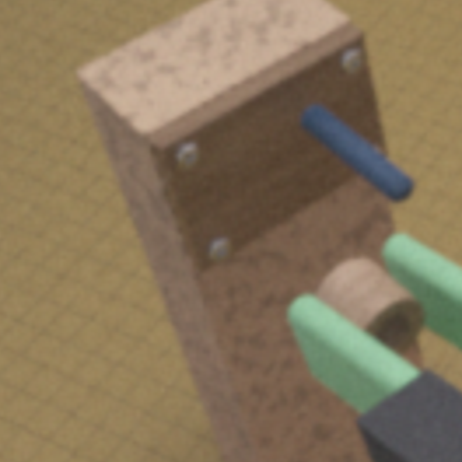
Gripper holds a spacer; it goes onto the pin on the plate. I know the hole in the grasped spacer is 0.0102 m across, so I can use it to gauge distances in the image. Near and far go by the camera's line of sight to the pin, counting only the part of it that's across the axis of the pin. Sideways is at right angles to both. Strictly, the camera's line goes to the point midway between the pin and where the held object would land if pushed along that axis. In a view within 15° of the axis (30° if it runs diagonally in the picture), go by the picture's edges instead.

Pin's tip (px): (406, 194)
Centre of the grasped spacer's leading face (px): (346, 291)
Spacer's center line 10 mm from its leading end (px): (372, 315)
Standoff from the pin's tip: 6.2 mm
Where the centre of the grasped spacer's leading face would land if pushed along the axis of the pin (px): (330, 277)
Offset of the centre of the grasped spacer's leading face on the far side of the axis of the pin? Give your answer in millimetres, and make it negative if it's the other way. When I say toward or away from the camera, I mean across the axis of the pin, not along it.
-0.8
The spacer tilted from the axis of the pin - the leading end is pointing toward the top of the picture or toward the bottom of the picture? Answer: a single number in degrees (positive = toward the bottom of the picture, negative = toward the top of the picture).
0
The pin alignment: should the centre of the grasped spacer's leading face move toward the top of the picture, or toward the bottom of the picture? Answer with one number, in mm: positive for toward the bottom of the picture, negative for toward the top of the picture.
-25.7
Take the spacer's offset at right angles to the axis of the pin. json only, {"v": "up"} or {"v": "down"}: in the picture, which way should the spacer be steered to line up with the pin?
{"v": "up"}
